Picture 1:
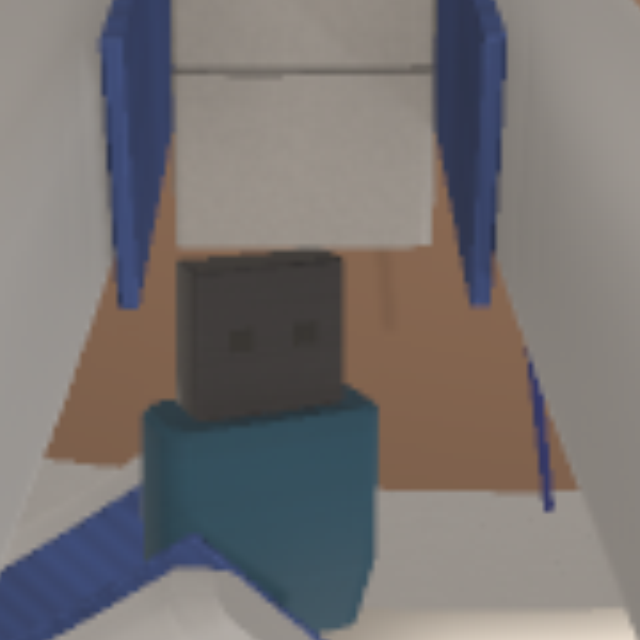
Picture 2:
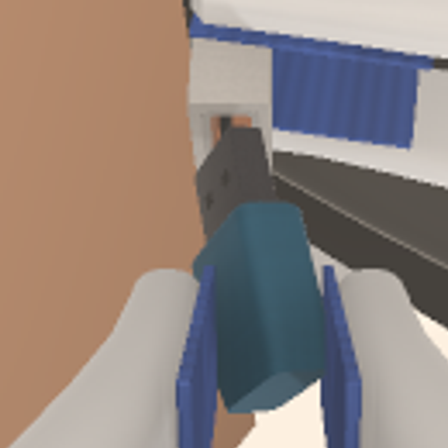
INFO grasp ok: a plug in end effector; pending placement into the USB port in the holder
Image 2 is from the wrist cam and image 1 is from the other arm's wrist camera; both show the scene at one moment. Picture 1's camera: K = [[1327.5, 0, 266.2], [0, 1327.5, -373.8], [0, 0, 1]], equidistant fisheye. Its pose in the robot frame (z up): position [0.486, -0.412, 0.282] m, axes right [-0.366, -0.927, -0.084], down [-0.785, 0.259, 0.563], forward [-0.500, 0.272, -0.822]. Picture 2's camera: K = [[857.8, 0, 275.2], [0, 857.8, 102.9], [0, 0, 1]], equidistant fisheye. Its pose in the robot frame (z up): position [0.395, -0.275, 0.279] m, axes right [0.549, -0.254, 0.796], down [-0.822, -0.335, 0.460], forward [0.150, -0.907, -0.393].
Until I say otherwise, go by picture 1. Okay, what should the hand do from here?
Swing the plug's rear end 11.2 deg farther from the camera, pivoting on its leading end. Turn it 25.6 deg counterclockwise, as seen from its rear end. Shift the plug 3.2 mm right and 0.6 mm closer to the camera. Then guide it straight in.
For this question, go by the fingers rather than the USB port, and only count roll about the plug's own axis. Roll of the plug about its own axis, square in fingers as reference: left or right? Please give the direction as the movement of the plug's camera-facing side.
Right
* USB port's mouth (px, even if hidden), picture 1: (304, 220)
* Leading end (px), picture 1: (261, 259)
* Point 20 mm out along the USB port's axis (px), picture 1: (304, 444)
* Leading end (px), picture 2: (226, 151)
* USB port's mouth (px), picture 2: (232, 142)
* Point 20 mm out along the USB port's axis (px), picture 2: (228, 282)
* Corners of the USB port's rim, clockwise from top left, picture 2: (209, 115), (251, 115), (252, 166), (214, 166)
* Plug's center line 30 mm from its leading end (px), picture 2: (272, 377)
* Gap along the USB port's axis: 3.4 mm
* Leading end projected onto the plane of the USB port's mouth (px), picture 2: (226, 128)
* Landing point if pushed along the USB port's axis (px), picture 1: (260, 217)
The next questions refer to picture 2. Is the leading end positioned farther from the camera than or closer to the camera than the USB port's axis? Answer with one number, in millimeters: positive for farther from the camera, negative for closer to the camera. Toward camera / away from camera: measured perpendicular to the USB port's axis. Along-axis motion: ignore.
-3.2
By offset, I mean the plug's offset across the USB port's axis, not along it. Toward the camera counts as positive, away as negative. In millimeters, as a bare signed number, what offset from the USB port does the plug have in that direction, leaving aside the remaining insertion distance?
3.2
